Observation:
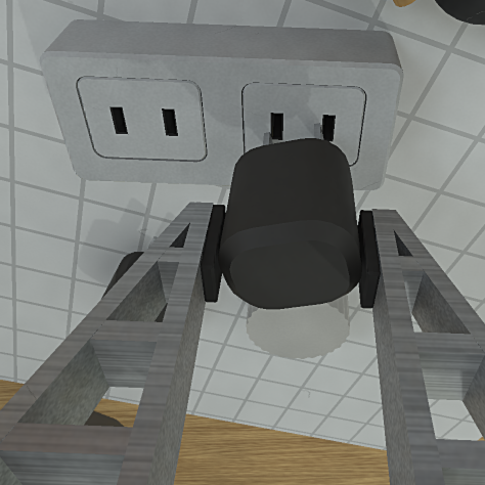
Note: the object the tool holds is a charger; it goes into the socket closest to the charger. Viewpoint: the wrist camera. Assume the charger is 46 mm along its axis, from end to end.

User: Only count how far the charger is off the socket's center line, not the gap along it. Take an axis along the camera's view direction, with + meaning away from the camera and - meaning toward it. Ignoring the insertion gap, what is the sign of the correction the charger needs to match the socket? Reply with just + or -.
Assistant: -
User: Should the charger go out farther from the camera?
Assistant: No
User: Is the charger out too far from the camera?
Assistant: Yes
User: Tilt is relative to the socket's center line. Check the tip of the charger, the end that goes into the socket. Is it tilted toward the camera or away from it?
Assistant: Away from it
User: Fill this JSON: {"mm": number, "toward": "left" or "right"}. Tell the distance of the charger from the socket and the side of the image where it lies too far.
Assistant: {"mm": 1.9, "toward": "left"}
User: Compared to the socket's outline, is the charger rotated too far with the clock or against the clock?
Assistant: against
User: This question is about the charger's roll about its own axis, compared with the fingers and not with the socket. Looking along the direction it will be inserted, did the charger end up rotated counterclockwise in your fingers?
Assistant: Yes
